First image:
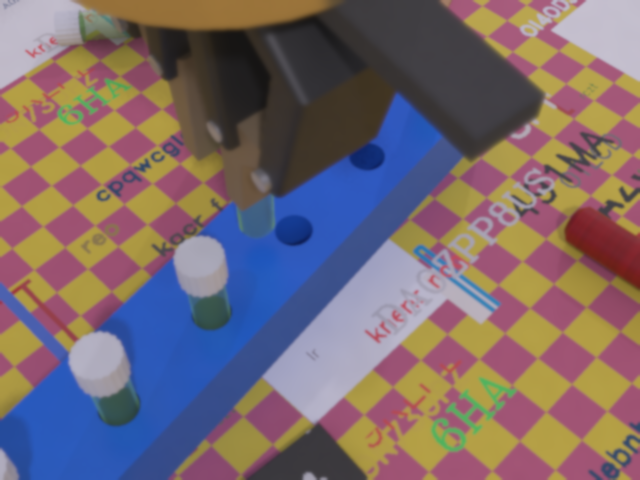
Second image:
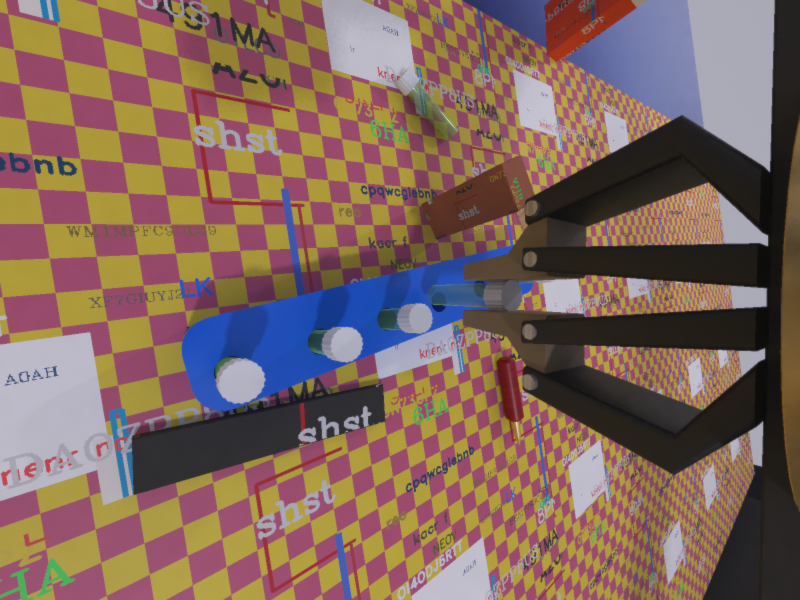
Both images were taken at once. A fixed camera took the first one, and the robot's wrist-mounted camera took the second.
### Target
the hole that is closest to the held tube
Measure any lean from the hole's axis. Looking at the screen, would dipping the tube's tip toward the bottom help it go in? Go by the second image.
Yes
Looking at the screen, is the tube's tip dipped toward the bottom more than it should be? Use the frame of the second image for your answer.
No
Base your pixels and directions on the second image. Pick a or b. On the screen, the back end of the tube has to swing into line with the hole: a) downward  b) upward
b
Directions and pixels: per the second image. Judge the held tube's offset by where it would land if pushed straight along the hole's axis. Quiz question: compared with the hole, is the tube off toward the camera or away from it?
Toward it
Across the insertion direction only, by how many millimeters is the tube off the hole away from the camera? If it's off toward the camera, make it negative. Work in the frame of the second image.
-9 mm
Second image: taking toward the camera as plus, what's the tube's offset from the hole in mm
+9 mm
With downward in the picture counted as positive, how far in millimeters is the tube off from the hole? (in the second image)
-4 mm
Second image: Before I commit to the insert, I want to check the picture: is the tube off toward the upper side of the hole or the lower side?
It's off toward the upper side in the picture.
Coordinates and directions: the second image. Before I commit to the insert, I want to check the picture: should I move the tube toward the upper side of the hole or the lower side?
Move it toward the lower side in the picture.
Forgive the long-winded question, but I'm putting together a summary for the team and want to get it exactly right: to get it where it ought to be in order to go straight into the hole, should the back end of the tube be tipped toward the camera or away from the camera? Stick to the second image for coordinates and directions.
Away
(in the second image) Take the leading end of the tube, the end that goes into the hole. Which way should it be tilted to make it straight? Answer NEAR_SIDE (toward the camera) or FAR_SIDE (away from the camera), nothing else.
NEAR_SIDE
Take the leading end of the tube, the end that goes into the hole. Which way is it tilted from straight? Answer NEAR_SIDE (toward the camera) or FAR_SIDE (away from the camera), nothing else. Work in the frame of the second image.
FAR_SIDE
